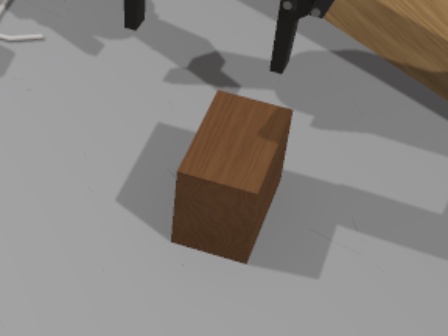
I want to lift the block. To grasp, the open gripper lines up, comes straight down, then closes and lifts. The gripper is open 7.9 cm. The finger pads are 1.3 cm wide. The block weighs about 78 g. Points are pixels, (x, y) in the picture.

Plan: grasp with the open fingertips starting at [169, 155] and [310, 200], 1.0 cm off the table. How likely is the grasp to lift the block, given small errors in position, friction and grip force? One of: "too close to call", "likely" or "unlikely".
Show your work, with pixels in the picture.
Way in: clear.
The fingers overlap it by 3.9 cm from their tips.
Width at the pads: 4.0 cm
Once gripped, the pads press on it head-on.
Weight: about 78 g
Center of mass: [232, 175], 1.5 cm horizontally from the middle of where it's gripped
The pads can hold that.
Answer: likely
